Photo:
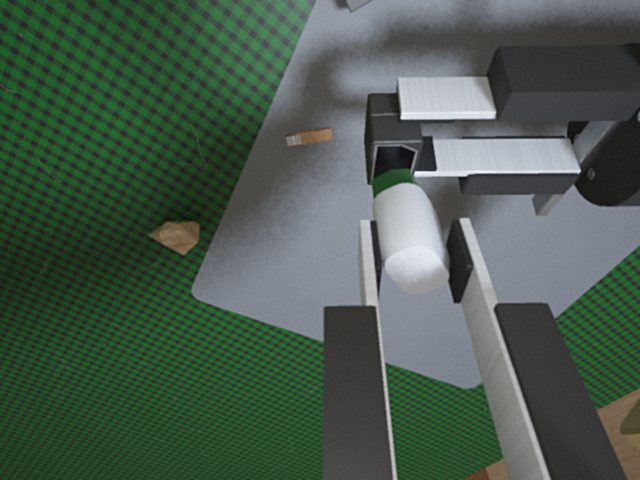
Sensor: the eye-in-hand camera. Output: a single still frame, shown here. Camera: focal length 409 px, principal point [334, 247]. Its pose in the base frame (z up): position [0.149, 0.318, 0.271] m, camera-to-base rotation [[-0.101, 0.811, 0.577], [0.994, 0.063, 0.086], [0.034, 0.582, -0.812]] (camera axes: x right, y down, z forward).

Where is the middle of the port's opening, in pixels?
[393, 165]
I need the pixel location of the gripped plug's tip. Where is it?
[401, 190]
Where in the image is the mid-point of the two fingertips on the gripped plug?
[410, 239]
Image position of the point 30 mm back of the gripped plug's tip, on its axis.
[412, 249]
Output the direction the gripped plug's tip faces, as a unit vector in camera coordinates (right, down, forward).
[-0.01, -0.73, 0.69]
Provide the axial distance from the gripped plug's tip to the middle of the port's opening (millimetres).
11.9 mm
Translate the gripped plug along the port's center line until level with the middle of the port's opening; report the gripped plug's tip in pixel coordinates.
[398, 165]
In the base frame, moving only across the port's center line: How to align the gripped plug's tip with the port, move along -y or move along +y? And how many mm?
-y, 1.8 mm
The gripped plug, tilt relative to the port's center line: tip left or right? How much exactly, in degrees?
Left, 3°
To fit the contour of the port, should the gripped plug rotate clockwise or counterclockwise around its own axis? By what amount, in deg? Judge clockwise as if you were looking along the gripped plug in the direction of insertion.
Clockwise, 32°
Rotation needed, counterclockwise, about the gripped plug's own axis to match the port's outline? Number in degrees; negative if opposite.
-32
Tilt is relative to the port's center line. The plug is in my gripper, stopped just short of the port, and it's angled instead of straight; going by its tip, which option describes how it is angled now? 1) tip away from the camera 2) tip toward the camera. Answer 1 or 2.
1
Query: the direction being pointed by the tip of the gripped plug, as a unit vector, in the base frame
[-0.19, 0.00, -0.98]
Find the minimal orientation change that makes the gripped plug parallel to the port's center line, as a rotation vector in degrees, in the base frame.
[-2, 16, 0]
